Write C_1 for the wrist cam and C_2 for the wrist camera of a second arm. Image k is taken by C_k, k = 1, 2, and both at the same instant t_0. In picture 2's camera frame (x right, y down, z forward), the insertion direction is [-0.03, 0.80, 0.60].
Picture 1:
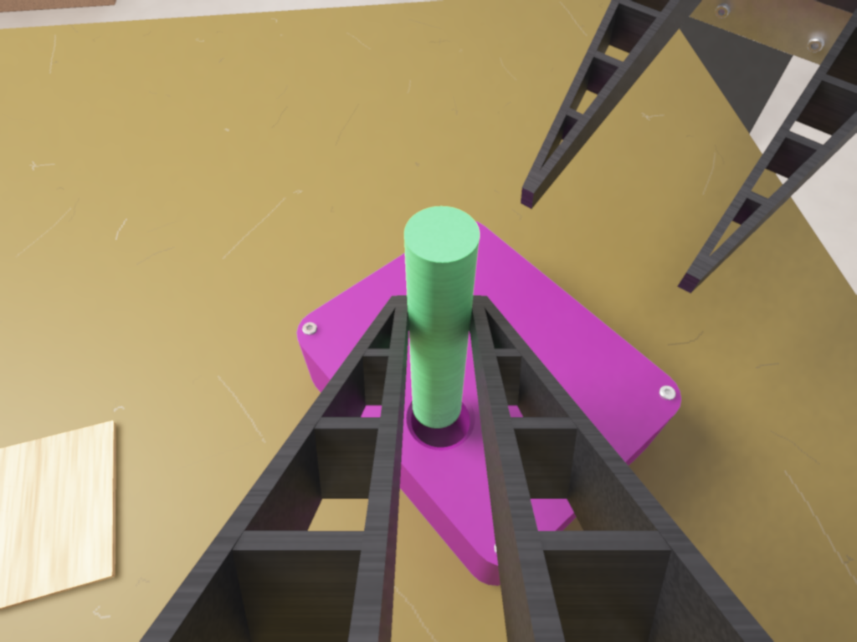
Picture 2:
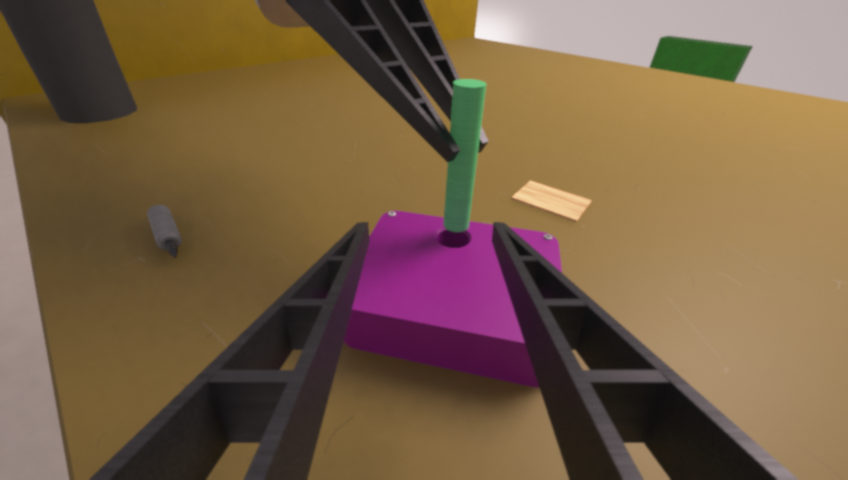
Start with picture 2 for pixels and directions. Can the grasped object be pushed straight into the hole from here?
Yes. It's lined up and straight, so push it straight in.
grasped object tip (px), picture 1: [437, 405]
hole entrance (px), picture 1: [440, 417]
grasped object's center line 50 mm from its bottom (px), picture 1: [439, 299]
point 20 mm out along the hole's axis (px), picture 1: [441, 385]
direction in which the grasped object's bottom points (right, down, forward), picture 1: [0.00, 0.56, 0.83]
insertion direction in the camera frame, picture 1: [0.00, 0.56, 0.83]
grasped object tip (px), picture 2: [456, 224]
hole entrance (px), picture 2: [453, 236]
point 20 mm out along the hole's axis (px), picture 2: [456, 204]
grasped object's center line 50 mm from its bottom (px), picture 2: [465, 131]
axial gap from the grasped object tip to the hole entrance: 8 mm
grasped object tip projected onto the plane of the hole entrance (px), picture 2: [454, 236]
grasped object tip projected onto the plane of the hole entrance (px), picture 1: [436, 417]
